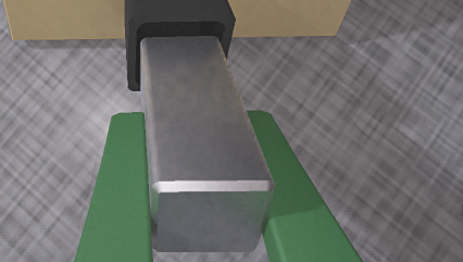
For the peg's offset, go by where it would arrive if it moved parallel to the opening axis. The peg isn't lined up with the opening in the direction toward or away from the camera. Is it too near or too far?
Too far
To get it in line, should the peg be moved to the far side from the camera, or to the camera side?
To the camera side, 2.1 mm.
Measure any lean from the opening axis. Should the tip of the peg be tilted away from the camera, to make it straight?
No
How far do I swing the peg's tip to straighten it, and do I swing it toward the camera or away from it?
6°, toward the camera
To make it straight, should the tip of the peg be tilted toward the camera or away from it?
The tip should be tilted 6° toward the camera.
